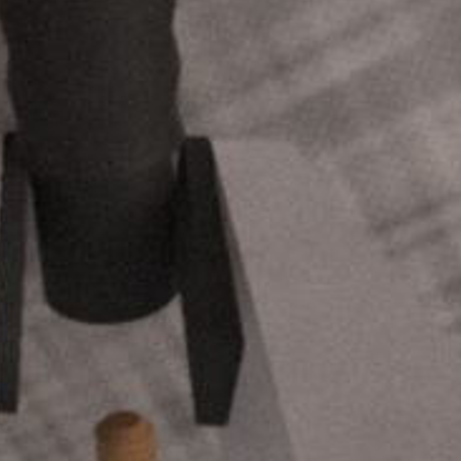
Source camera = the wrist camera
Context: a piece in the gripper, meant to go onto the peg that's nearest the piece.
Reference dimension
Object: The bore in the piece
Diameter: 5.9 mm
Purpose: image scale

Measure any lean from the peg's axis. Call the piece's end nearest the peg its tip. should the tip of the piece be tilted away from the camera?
no

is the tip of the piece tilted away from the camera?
yes

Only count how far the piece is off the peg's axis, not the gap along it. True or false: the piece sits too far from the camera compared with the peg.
True

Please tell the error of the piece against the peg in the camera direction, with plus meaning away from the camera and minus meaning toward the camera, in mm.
+5.3 mm
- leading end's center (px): (110, 291)
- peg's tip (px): (123, 419)
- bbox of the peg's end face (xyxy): [105, 410, 140, 429]
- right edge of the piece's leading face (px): (179, 285)
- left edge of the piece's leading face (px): (43, 296)
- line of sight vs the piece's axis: 60°
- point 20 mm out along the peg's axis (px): (106, 225)
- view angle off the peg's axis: 56°
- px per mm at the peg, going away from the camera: 6.1
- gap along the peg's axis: 10.8 mm
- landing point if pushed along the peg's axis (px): (119, 388)
